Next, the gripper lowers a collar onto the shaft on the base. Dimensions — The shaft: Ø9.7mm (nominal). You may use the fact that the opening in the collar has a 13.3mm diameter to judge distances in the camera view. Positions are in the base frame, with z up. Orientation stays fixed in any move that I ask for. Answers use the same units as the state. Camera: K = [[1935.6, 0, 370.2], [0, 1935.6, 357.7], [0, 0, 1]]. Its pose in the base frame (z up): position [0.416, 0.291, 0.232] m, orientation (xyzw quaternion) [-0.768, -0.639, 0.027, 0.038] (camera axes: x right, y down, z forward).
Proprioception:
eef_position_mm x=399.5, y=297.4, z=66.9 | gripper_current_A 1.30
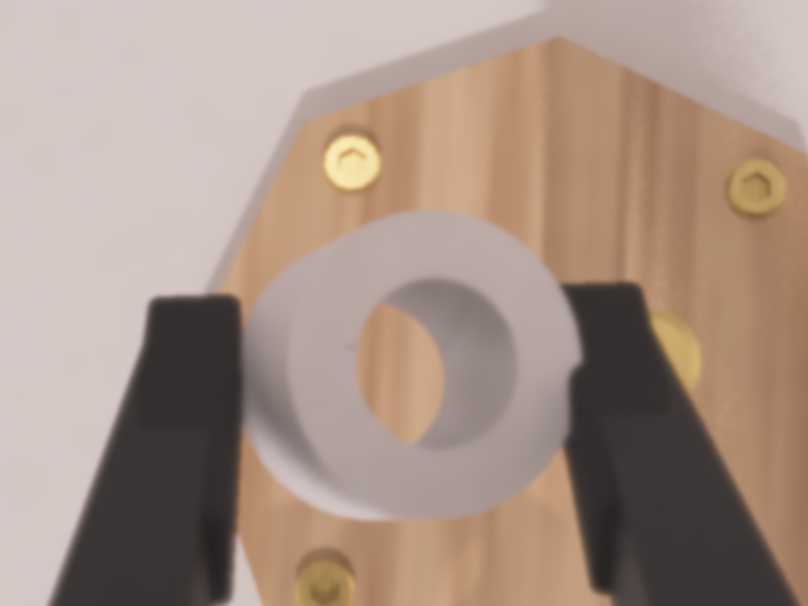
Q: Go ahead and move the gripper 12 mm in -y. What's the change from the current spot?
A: x=0.0, y=-12.0, z=0.0
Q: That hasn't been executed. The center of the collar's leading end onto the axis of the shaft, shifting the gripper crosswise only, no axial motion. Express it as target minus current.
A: x=2.2, y=25.2, z=0.0
